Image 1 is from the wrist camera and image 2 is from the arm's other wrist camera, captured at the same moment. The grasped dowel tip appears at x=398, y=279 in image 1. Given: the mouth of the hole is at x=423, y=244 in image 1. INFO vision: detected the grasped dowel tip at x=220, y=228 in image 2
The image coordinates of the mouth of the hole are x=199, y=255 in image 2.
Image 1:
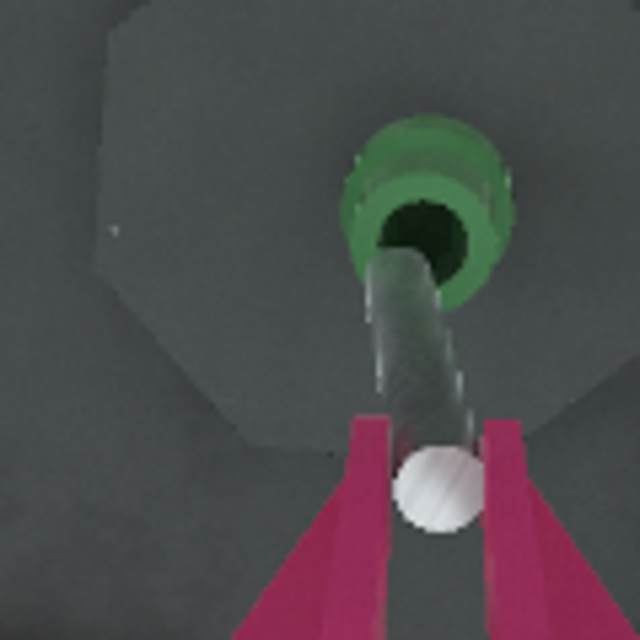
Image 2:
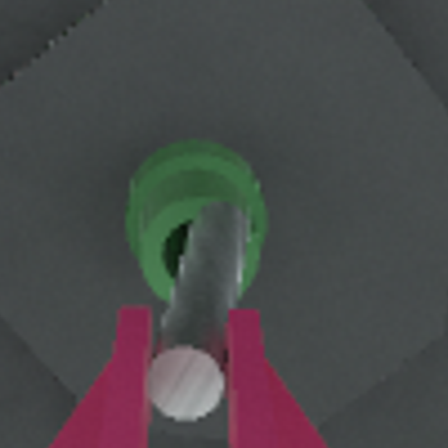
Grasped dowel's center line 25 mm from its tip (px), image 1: x=414, y=358
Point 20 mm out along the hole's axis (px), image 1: x=416, y=296
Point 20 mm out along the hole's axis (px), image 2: x=205, y=308
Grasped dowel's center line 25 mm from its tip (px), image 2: x=207, y=287
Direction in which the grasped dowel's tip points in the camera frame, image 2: [0.14, -0.39, 0.91]
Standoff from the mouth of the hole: 1 mm
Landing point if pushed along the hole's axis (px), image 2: x=220, y=227
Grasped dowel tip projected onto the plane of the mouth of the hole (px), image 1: x=398, y=277
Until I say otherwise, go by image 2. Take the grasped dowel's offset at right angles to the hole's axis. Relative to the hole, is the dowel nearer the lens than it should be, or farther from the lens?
Nearer
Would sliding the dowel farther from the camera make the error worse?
No
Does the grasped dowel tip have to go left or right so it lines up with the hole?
Left
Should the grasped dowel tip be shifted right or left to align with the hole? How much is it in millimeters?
3 mm left
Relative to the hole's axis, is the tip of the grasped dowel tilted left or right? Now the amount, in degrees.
6° right
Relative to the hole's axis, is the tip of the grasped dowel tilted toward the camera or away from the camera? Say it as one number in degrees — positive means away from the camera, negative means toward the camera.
3
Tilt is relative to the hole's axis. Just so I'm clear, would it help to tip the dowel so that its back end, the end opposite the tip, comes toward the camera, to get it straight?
No
